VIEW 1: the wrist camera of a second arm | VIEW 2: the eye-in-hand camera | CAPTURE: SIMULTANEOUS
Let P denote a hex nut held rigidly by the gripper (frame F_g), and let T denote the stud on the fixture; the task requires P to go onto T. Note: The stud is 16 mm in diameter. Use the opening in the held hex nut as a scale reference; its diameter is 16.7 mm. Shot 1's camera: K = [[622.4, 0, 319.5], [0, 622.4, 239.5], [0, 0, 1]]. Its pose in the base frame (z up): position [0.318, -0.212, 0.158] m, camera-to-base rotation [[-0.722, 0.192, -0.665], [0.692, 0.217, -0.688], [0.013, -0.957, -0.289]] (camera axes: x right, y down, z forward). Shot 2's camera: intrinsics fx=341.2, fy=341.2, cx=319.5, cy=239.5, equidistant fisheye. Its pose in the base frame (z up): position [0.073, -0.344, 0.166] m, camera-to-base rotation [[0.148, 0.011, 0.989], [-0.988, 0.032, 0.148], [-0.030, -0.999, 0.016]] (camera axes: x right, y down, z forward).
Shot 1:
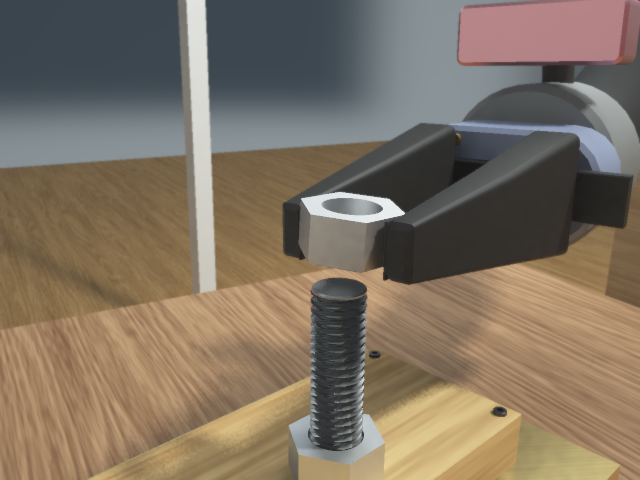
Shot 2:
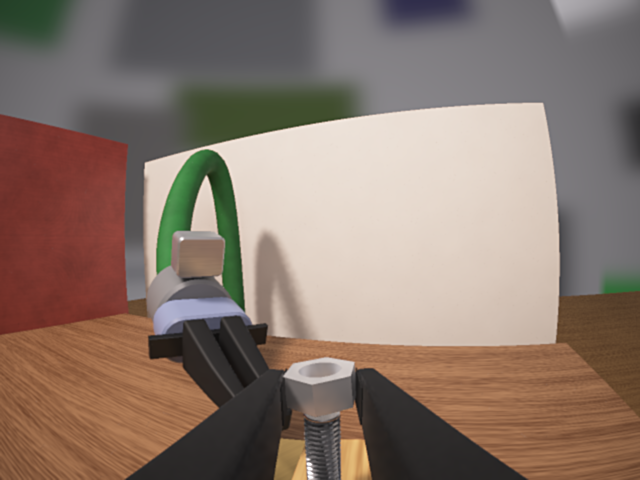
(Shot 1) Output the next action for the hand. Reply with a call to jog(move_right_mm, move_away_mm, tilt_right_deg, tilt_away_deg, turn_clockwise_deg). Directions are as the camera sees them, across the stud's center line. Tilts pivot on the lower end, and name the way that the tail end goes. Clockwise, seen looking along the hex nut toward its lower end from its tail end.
jog(-2.3, -4.5, -3, 2, 0)
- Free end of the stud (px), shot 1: (339, 286)
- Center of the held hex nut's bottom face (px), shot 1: (348, 253)
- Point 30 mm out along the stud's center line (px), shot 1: (341, 179)
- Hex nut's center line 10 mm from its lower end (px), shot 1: (351, 218)
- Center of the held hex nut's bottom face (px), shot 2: (323, 400)
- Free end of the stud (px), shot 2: (321, 412)
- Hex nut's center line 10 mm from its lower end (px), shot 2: (320, 377)
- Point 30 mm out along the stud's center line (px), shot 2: (319, 346)
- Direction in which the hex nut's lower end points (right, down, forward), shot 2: [0.09, 1.00, -0.02]
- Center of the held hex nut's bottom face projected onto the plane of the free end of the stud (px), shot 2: (323, 417)
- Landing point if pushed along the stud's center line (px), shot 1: (347, 281)
